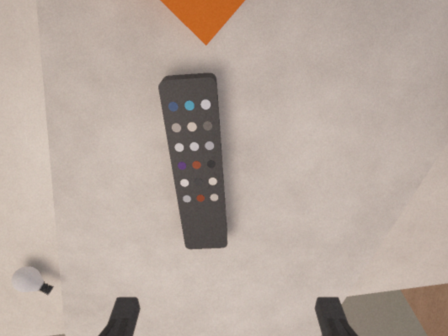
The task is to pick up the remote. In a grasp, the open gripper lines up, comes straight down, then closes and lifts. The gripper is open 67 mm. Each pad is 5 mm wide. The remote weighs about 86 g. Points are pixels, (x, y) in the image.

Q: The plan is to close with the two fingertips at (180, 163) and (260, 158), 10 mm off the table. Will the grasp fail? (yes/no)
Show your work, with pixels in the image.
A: Way in: a finger hits the remote at (171, 164).
Answer: yes
